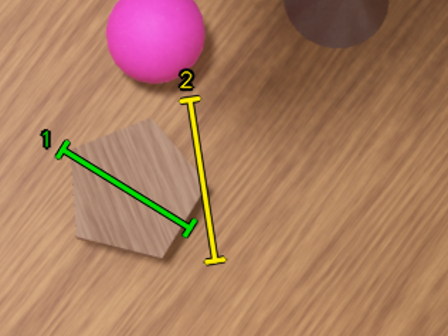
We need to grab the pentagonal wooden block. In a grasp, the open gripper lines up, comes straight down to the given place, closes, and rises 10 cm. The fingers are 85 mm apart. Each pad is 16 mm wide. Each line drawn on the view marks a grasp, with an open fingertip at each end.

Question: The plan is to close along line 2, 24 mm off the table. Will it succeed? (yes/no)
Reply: no
